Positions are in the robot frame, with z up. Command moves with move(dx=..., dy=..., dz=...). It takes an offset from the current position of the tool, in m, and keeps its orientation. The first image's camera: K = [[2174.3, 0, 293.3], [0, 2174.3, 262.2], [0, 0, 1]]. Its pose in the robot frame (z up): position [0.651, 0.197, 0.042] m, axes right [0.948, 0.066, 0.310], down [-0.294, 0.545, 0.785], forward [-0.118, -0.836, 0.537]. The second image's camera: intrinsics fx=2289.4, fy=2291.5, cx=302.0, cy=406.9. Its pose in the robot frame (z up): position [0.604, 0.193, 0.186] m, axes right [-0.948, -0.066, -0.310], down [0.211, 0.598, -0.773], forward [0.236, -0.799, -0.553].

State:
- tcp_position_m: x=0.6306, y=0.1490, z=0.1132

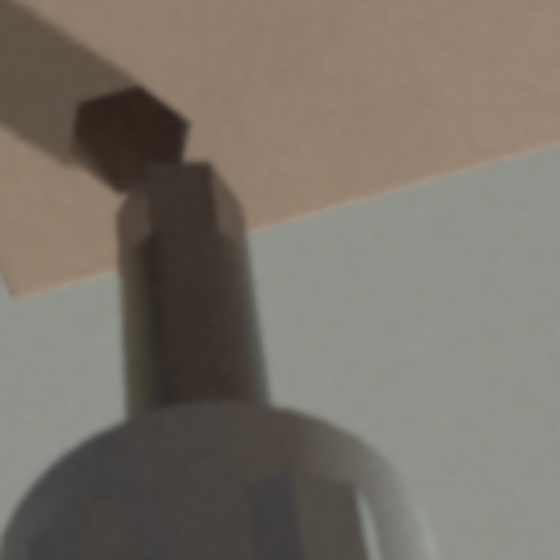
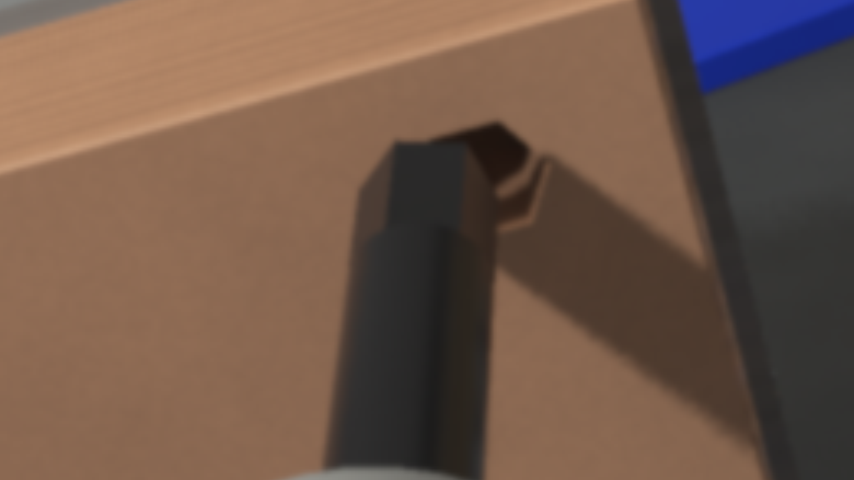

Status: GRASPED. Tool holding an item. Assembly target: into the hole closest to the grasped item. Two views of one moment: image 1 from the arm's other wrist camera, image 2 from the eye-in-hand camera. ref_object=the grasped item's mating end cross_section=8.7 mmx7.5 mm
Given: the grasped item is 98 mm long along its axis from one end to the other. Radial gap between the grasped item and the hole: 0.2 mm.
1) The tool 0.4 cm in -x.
move(dx=-0.0040, dy=0.0000, dz=0.0000)
